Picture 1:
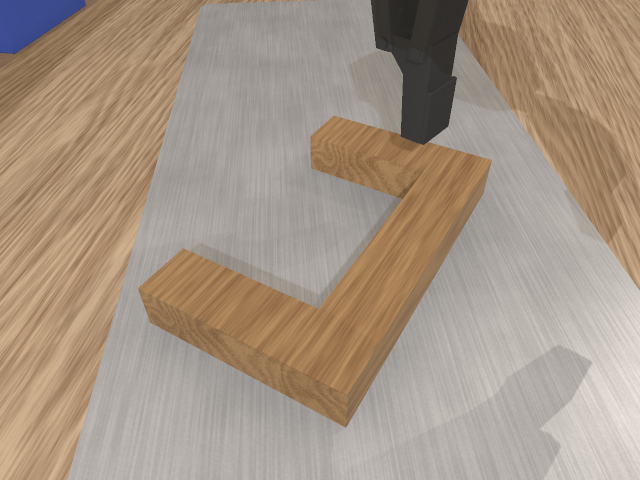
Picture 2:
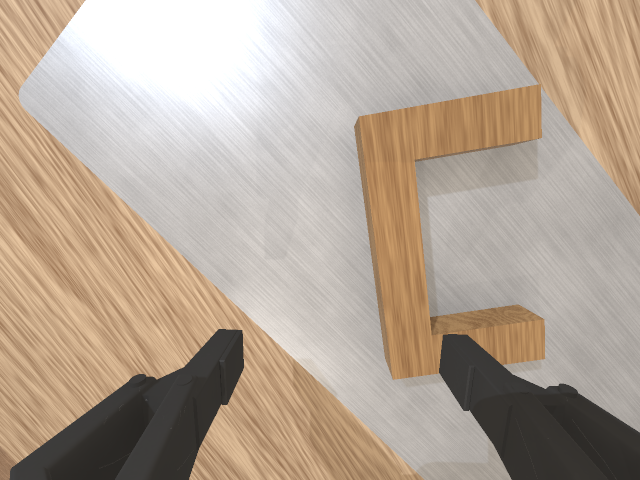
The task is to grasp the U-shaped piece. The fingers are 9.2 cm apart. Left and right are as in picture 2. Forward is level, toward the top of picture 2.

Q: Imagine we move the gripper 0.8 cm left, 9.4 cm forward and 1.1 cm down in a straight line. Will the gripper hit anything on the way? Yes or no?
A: No
